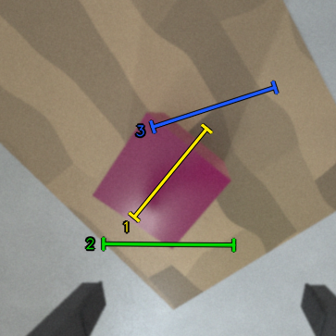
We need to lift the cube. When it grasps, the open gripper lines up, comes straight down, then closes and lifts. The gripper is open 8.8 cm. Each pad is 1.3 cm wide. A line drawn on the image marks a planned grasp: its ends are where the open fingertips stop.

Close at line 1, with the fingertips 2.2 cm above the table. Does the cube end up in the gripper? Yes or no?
Yes
